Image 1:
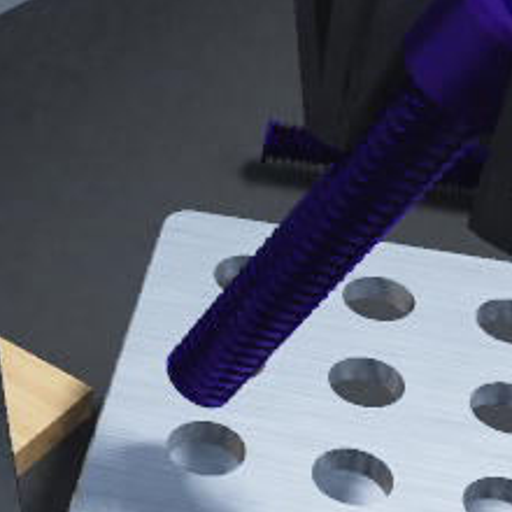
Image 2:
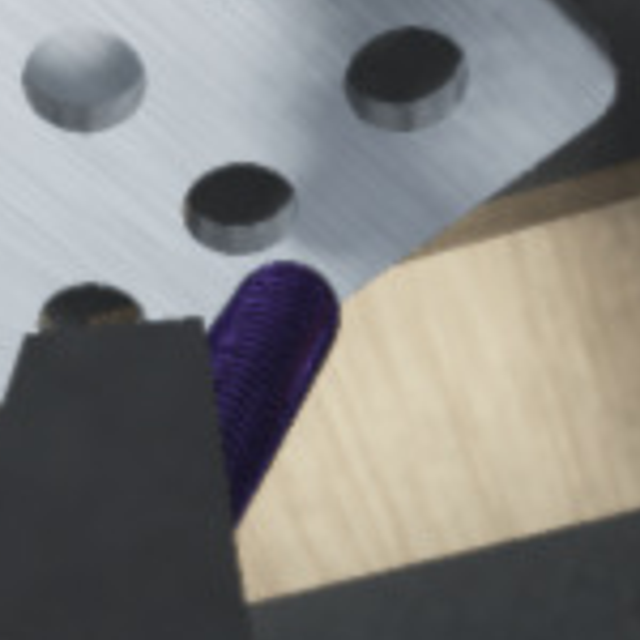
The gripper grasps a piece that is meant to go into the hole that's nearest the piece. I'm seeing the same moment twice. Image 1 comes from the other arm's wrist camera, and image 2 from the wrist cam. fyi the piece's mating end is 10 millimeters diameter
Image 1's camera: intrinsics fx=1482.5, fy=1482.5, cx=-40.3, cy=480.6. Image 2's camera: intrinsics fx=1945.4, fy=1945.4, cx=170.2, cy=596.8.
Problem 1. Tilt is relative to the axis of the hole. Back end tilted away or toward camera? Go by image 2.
toward
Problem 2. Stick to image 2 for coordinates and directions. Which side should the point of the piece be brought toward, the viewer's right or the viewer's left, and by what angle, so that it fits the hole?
The viewer's left, 14.1°
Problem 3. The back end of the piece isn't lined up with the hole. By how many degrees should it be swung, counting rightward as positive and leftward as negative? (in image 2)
+14.1°
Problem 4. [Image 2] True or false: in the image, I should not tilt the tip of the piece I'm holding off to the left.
False
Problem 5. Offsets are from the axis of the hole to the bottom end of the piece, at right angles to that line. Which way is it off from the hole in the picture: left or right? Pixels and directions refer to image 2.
Right
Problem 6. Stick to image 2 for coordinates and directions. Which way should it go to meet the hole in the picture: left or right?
Left
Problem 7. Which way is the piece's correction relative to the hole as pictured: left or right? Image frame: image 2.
Left
